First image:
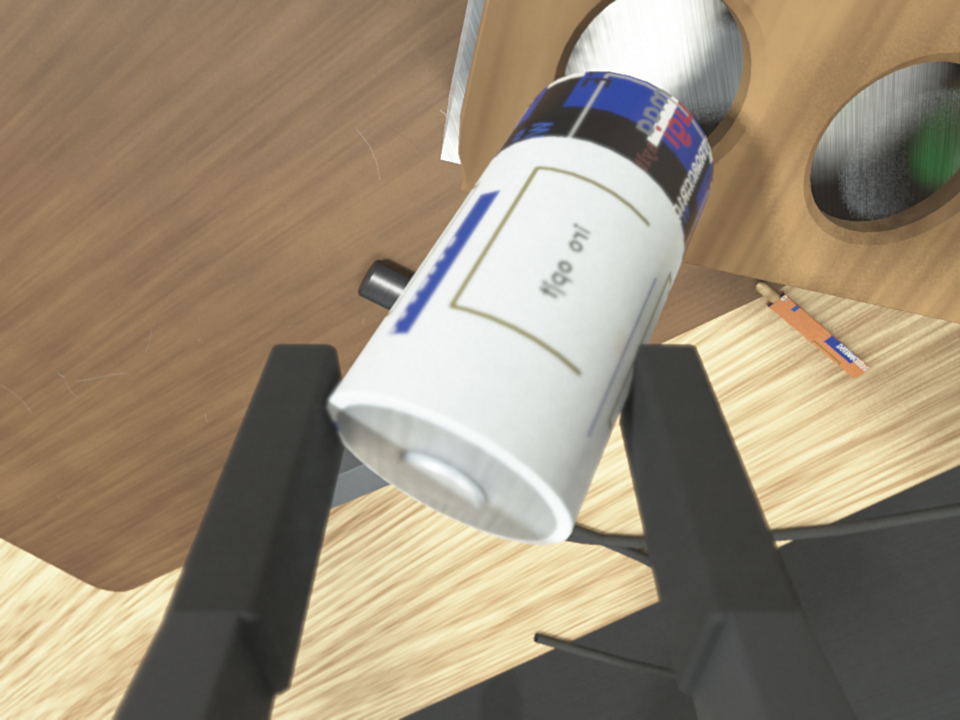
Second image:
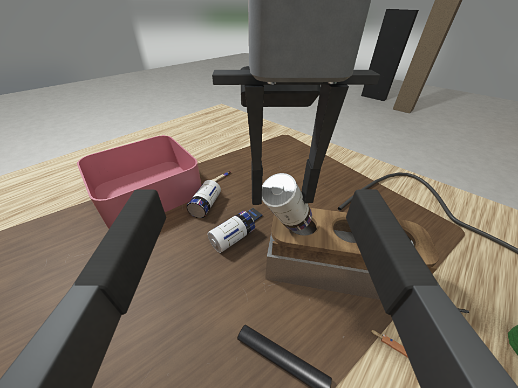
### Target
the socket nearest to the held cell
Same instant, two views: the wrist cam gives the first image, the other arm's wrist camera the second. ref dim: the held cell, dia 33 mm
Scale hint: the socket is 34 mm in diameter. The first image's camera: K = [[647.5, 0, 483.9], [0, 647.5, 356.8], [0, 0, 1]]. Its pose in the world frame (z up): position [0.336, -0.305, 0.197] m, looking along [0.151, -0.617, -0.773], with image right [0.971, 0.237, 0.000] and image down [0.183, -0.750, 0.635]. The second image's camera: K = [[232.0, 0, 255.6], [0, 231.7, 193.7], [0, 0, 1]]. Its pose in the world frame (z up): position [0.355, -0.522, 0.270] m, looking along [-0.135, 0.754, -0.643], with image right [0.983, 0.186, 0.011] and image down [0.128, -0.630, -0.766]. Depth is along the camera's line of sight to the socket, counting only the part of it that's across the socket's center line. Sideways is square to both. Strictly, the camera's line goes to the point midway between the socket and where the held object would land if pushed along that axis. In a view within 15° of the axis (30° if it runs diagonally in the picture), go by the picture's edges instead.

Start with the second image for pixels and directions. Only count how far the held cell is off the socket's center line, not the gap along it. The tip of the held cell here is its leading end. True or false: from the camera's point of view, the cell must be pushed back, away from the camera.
True
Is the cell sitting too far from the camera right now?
No
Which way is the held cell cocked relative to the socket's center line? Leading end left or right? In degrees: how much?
18.2 deg right
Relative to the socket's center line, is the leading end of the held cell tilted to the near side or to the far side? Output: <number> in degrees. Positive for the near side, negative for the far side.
-25.9
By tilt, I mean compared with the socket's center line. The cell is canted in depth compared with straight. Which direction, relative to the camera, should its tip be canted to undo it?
Toward the camera
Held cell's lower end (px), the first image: (612, 162)
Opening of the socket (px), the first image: (657, 92)
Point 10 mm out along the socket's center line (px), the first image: (669, 111)
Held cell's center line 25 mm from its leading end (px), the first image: (555, 268)
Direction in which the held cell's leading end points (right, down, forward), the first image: [0.43, -0.77, 0.47]
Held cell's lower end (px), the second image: (296, 216)
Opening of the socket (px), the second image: (302, 222)
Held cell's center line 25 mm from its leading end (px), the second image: (289, 206)
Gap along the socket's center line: 17 mm
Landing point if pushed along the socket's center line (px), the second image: (294, 226)
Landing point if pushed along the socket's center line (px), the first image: (598, 126)
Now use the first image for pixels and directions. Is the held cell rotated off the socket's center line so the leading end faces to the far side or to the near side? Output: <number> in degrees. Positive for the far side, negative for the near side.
-0.7
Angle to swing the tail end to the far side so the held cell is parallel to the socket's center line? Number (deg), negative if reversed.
-0.7
